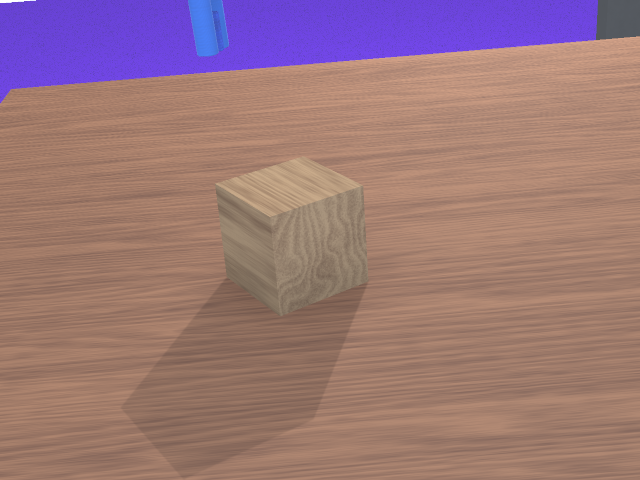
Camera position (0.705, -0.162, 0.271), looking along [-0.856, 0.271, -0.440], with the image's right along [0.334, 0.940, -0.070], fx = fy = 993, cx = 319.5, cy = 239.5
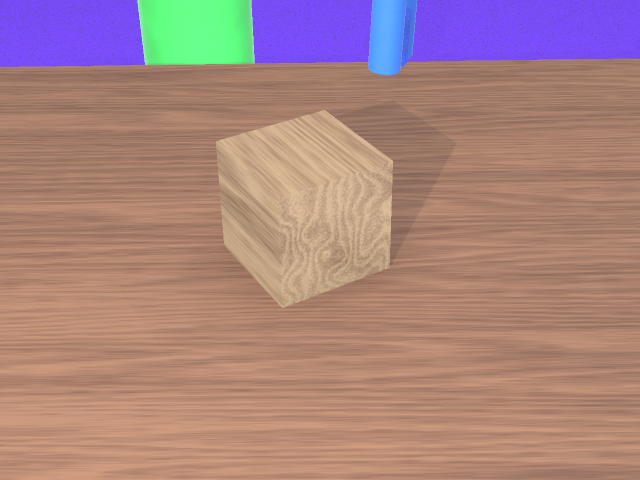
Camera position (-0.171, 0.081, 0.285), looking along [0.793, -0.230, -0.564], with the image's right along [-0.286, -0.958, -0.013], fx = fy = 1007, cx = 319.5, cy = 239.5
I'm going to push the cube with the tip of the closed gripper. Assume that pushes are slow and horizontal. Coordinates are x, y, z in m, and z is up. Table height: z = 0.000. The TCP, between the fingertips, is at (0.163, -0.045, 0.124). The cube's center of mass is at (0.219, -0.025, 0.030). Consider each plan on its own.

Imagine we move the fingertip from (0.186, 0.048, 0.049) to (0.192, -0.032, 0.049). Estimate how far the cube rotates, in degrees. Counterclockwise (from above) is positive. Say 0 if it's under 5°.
44

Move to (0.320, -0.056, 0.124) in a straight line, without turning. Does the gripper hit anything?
No.

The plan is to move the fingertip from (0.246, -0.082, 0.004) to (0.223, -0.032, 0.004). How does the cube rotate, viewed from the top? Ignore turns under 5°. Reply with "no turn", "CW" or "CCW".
no turn

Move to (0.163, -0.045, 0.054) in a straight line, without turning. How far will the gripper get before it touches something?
All the way

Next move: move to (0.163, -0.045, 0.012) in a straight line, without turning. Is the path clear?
Yes.

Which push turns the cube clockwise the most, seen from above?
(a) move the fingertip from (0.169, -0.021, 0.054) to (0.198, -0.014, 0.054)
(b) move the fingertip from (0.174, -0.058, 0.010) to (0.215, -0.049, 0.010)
(a)
